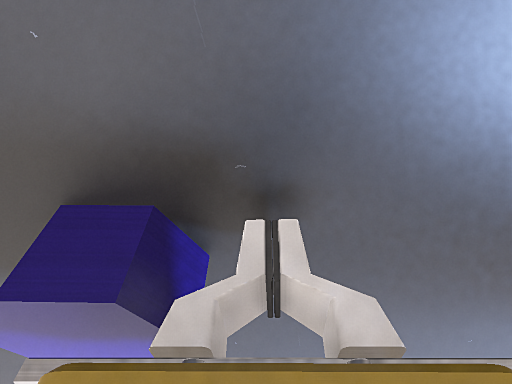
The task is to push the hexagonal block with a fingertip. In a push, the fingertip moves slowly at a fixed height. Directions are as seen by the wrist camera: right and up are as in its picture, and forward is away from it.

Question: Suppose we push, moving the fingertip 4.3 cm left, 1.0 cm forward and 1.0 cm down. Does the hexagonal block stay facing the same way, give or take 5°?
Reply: Yes

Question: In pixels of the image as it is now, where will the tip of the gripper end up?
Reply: (162, 261)
